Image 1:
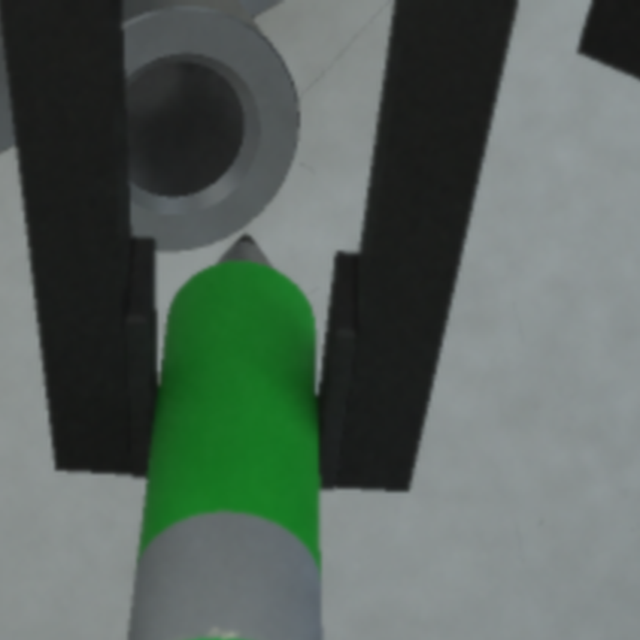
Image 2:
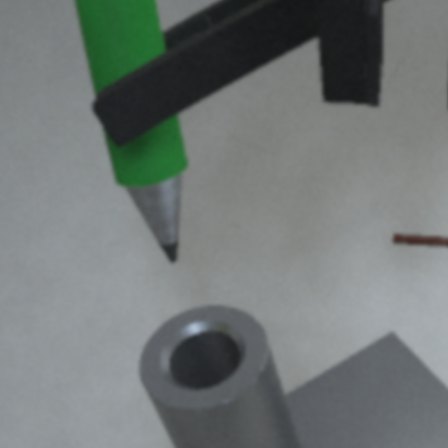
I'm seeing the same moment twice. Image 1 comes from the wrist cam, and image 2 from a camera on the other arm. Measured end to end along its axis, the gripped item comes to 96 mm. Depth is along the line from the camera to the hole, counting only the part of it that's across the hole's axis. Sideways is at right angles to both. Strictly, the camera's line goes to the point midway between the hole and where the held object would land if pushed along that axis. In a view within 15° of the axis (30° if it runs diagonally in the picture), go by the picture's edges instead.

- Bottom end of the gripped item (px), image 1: (245, 240)
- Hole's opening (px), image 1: (181, 136)
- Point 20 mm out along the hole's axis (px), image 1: (219, 201)
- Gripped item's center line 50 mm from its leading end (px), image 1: (234, 464)
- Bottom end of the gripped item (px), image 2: (173, 261)
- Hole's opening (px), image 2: (202, 354)
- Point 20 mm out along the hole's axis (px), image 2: (182, 303)
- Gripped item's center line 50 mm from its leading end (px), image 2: (126, 54)
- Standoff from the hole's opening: 33.6 mm
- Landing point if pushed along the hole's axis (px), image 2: (207, 352)
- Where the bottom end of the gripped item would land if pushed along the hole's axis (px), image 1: (178, 127)
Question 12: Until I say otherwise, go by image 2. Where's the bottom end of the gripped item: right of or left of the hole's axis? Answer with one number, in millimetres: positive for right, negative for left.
+1.5
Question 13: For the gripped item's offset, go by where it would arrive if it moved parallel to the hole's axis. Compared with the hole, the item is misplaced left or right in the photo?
Right
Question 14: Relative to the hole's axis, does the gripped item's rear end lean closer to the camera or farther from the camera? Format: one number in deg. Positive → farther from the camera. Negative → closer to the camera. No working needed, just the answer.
+17
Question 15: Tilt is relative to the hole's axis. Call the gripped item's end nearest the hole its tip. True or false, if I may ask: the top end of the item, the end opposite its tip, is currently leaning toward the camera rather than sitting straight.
False
